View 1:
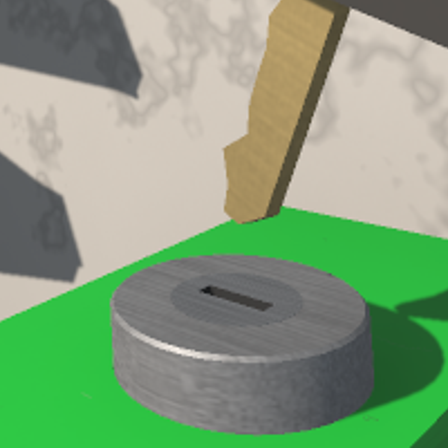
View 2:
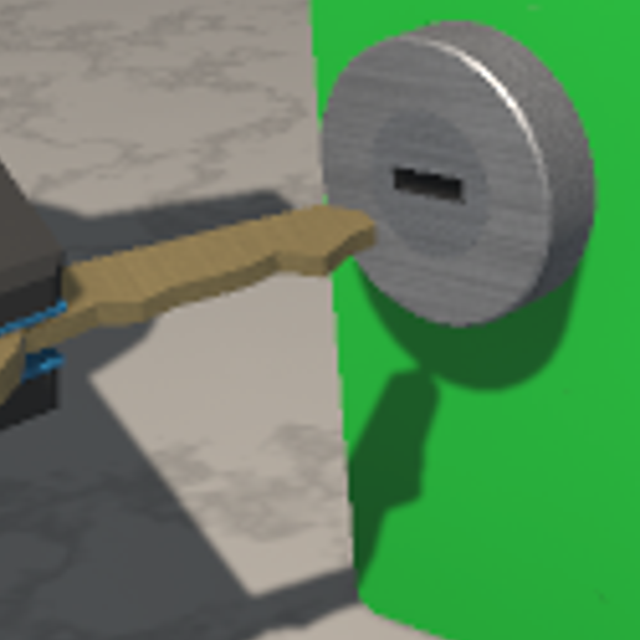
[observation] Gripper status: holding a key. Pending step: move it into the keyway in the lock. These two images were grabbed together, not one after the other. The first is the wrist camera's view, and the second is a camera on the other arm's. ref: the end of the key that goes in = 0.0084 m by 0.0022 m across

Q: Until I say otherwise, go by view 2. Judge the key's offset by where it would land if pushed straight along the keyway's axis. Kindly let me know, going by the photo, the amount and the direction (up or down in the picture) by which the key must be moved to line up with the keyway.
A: Up, 1.6 mm
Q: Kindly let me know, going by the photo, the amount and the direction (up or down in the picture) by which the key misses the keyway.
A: Down, 1.6 mm
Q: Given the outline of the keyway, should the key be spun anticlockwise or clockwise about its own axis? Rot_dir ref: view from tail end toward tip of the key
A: anticlockwise
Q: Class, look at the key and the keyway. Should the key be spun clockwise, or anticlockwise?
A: anticlockwise
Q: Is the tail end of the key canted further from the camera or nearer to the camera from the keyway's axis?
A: further
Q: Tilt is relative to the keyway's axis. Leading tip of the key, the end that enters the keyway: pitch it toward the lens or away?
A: Away
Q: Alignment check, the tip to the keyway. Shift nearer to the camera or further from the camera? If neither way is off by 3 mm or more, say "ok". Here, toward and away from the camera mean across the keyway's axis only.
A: ok
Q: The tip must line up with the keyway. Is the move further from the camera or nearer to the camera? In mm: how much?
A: nearer, 0.6 mm
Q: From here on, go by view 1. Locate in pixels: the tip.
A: (237, 216)
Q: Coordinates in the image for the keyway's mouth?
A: (235, 297)
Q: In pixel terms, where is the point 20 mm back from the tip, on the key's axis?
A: (291, 56)
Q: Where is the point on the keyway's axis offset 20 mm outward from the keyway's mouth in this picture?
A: (224, 117)
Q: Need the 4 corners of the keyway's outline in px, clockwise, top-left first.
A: (197, 291), (209, 285), (275, 304), (263, 311)
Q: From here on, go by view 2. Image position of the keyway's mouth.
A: (428, 184)
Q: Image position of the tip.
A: (370, 228)
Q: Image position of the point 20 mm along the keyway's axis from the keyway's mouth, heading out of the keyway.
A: (277, 248)
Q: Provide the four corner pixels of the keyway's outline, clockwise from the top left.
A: (392, 165), (463, 179), (465, 204), (394, 189)
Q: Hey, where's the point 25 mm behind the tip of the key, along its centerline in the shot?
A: (103, 295)
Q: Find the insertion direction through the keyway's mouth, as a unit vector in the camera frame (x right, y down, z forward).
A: [0.62, -0.24, 0.75]
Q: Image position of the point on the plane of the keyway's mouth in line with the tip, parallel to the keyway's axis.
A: (431, 202)
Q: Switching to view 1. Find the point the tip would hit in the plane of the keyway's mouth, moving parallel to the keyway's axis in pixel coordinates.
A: (242, 292)
